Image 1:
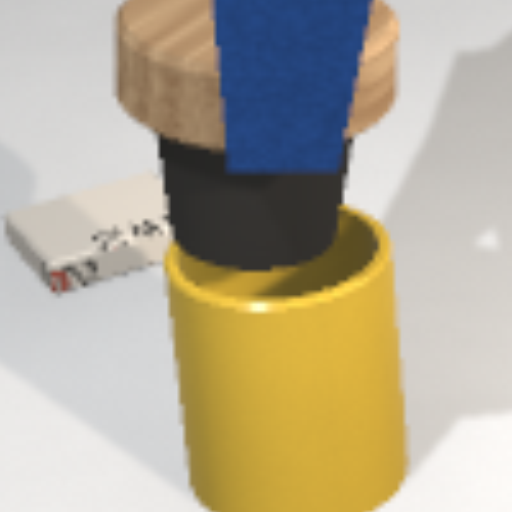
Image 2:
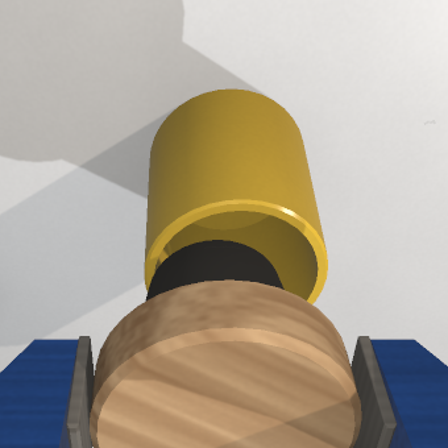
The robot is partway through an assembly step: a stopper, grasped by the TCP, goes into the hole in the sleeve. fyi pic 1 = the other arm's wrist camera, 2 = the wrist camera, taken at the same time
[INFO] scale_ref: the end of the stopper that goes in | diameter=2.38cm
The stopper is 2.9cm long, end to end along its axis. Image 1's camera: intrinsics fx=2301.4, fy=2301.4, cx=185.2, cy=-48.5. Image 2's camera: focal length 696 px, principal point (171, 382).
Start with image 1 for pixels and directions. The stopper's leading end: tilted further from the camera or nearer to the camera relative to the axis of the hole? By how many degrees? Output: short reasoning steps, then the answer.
If it were straight, the stopper would be seen about 62° from end-on
It's seen about 62° from end-on
Its tail end leans 62 - 62 = 0°
Final answer: 0°
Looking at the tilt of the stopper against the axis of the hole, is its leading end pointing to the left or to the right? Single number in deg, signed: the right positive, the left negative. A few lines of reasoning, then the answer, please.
Leading end at (253, 230)
10 mm back along its center line: (254, 156)
If it were straight, that would be at (245, 156)
The difference has a component of 8.7 px to the right
At about 8.32 px/mm, that's 8.7 / 8.32 = 1.0 mm
Its tail end leans asin(1.0 / 10) = 6° that way, so its leading end points to the left
Final answer: -6
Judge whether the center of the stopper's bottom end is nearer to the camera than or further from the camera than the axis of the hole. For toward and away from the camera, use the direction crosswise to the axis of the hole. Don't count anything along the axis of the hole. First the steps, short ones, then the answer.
Image 1: leading end at (253, 230), hole at (276, 249)
Image 2: leading end at (214, 296), hole at (235, 278)
Let g be the gap along the axis, d the offset away from image 1's camera, and s the offset to the right in image 1
s ≈ -2.6 mm
In image 1 it looks 2.5 mm out along the axis: 0.88 g + 0.47 d = 2.5
In image 2 it looks -3.4 mm across the axis (right is positive): -0.99 d + 0.11 s = -3.4
Solving: g = 1.2 mm, d = 3.1 mm
Final answer: further
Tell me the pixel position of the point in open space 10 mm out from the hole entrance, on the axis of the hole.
(269, 174)
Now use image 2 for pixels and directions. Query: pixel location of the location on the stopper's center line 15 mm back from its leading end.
(219, 363)
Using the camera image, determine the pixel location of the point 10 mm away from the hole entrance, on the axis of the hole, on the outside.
(239, 325)
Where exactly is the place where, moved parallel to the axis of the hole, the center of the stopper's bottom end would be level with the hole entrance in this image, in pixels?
(214, 291)
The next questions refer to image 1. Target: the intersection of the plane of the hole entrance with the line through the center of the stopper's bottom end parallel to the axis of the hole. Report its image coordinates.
(254, 239)
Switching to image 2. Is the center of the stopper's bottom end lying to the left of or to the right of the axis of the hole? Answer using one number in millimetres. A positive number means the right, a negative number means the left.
-3.3
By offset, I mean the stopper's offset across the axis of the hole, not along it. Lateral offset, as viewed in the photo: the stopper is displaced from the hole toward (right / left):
Left
